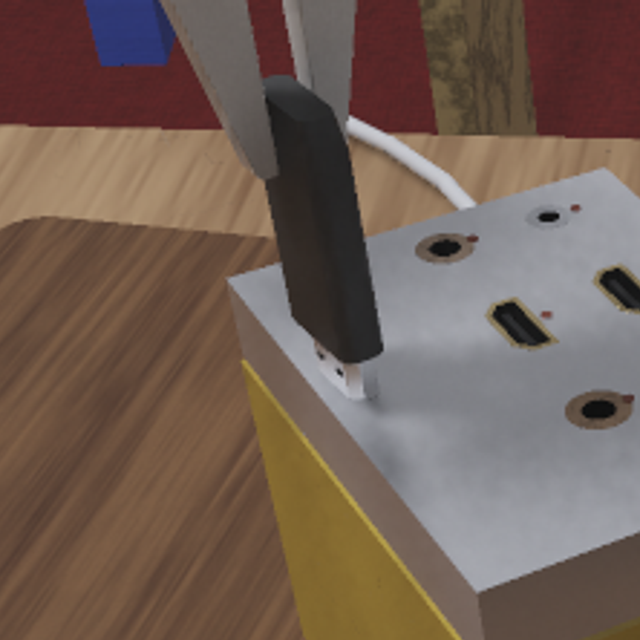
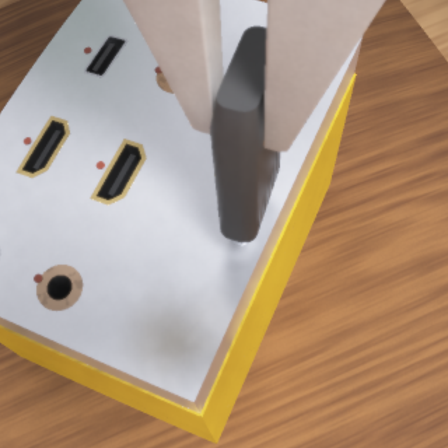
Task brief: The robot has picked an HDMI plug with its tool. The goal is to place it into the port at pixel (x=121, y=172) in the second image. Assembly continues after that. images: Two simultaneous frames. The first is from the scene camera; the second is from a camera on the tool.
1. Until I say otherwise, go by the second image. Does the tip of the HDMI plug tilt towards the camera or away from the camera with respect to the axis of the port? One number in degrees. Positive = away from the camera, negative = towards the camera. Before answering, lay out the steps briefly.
Tip at [250, 217]
50 mm back along its center line: [250, 69]
If it were straight, that would be at [250, 69]
The difference has a component of 0.0 px away from the camera
At about 5.31 px/mm, that's 0.0 / 5.31 = 0.0 mm
Its rear end leans asin(0.0 / 50) = 0° that way
Answer: 0

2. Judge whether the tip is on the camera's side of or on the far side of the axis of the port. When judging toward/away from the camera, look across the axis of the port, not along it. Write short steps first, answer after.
The second image: tip at [250, 217], port at [121, 172]
The first image: tip at [346, 381], port at [518, 325]
Let g be the gap along the axis, d the offset away from the second image's camera, and s the offset to the right in the second image
s ≈ 25.7 mm
In the second image it looks -18.4 mm out along the axis: 0.53 g + 0.84 d - 0.14 s = -18.4
In the first image it looks -6.4 mm out along the axis: 0.84 g - 0.29 d - 0.45 s = -6.4
Solving: g = 0.1 mm, d = -17.7 mm
Answer: camera's side

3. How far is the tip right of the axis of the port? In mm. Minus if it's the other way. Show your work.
Tip at [250, 217], port at [121, 172]
Gap along the axis ≈ 0.1 mm
Pushed straight in, it lands at [250, 217]
Its miss has a component of 117.8 px right
Scale that way ≈ 4.58 px/mm
Offset = 117.8 / 4.58 = 25.7 mm
Answer: 25.7

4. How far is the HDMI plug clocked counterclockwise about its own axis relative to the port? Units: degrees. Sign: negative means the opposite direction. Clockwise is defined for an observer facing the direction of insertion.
6
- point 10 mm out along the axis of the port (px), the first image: [511, 274]
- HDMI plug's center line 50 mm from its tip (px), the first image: [293, 101]
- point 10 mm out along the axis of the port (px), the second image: [112, 149]
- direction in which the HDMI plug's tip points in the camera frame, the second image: [-0.01, 0.22, 0.98]
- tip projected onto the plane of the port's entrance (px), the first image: [346, 381]
